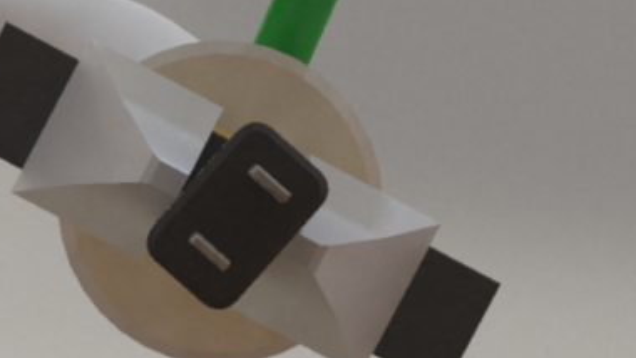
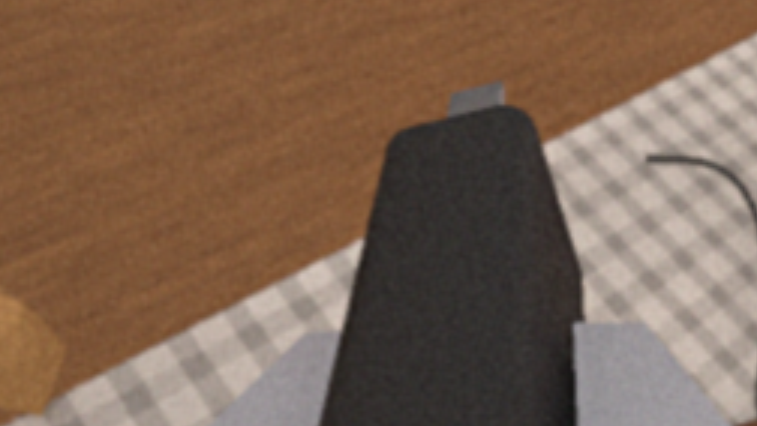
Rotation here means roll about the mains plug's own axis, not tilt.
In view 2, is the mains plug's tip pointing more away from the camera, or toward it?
away
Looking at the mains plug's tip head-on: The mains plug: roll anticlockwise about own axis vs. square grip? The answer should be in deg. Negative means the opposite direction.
-14
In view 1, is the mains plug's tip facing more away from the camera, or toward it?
toward
